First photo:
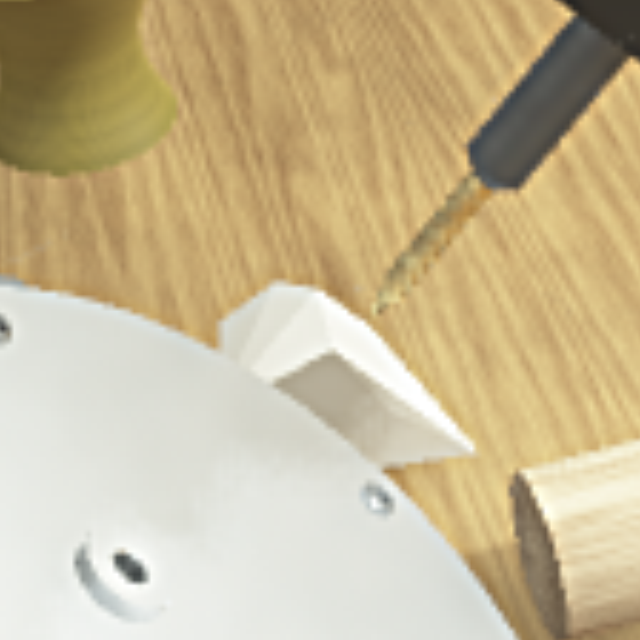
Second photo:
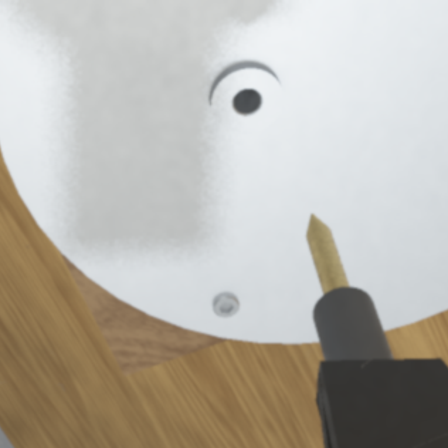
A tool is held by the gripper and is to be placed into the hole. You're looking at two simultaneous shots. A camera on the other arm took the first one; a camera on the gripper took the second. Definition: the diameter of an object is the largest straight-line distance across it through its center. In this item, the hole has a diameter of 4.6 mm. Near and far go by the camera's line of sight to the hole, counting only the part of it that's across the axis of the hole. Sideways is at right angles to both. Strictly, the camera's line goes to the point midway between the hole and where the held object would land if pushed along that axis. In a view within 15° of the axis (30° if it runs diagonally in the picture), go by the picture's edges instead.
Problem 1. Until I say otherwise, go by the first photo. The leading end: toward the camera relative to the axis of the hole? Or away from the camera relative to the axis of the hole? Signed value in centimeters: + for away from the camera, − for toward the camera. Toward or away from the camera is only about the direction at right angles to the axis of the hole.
0.40
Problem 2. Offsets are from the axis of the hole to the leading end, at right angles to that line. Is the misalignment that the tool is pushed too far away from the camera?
Yes
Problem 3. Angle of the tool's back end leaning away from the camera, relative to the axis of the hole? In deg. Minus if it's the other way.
0
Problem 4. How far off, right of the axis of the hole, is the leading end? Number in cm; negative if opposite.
0.29
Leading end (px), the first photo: [370, 315]
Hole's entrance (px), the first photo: [131, 566]
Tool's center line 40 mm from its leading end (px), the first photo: [588, 51]
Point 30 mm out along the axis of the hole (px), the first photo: [276, 388]
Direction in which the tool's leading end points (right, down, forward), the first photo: [-0.58, 0.75, 0.31]
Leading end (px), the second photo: [312, 214]
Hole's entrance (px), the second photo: [247, 102]
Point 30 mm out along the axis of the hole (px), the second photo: [272, 192]
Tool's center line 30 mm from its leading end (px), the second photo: [353, 344]
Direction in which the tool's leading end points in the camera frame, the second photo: [0.03, -0.59, 0.80]
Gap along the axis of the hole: 4.24 cm
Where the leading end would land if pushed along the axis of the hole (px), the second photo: [269, 81]
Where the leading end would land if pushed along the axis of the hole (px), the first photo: [162, 567]
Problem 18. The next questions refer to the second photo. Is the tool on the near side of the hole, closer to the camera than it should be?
Yes
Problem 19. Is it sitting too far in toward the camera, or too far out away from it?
Too far in toward the camera
